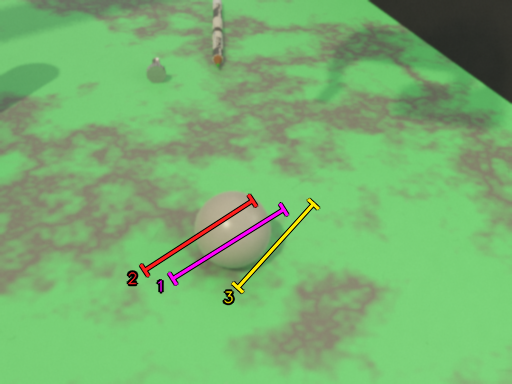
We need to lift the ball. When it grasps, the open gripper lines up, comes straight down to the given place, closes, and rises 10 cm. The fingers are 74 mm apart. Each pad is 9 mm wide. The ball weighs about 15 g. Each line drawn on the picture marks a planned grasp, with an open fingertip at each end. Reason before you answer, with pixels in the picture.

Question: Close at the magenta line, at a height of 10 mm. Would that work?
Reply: Open fingertips: [172, 278] and [283, 209]
Way in: clear.
The fingers overlap it by 26 mm from their tips.
Width at the pads: 36 mm
Once gripped, the pads press on it head-on.
Weight: about 15 g
Center of mass: [232, 229], 0 mm horizontally from the middle of where it's gripped
The pads can hold that.
Answer: Yes.
